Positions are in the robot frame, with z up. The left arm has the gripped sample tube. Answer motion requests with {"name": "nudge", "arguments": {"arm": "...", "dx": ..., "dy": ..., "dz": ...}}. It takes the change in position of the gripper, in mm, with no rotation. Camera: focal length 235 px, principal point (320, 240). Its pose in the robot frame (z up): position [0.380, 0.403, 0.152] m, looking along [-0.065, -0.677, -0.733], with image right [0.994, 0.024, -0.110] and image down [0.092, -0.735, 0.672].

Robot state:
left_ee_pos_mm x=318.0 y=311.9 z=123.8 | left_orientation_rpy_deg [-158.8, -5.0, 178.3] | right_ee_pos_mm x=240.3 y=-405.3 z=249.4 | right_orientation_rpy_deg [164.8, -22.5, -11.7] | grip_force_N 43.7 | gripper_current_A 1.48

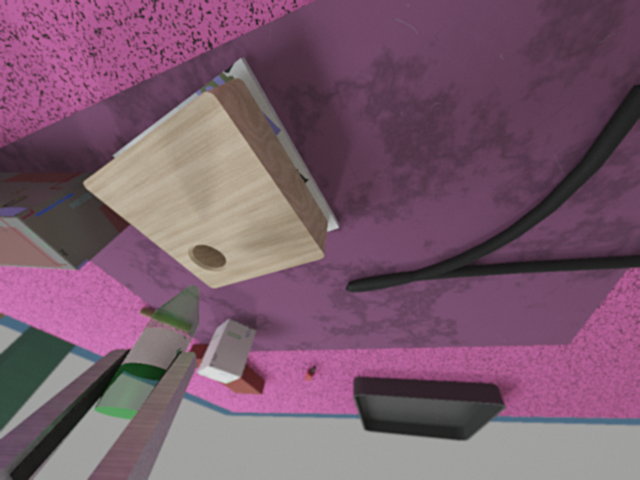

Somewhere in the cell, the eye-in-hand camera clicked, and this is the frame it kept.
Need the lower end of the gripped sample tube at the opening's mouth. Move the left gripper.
{"name": "nudge", "arguments": {"arm": "left", "dx": -1.8, "dy": 0.1, "dz": -18.3}}
